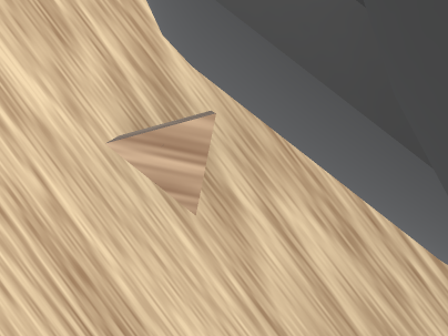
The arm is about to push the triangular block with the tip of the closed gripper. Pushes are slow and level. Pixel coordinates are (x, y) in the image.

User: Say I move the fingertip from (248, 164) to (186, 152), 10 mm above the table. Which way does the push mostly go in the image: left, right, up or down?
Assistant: left

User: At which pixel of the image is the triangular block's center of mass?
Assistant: (173, 151)

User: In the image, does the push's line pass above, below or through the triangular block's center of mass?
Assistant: Through it

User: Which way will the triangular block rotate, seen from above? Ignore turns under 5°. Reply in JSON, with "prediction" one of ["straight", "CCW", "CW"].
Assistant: {"prediction": "straight"}
